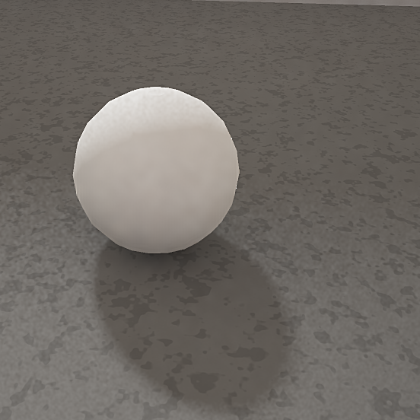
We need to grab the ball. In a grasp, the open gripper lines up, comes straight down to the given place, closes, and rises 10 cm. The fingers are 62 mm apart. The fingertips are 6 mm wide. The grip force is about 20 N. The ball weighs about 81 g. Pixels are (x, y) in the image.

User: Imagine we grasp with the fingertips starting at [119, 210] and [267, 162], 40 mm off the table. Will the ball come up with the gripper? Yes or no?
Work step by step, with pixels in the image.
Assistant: Way in: clear.
The fingers overlap it by 11 mm from their tips.
They meet a corner or a slope.
That's too steep for friction to hold.
Answer: No
